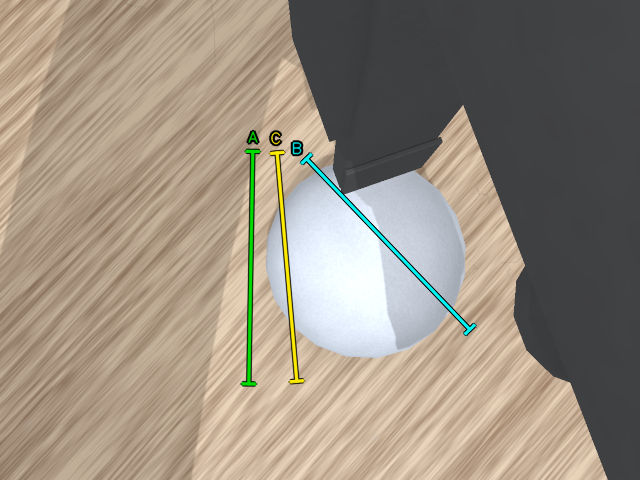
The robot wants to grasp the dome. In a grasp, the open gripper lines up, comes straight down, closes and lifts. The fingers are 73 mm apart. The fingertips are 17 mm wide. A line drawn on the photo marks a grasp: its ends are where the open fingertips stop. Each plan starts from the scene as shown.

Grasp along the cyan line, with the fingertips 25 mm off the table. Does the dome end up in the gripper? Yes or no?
No

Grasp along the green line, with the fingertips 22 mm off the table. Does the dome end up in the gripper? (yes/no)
no

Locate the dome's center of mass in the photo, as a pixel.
[367, 255]
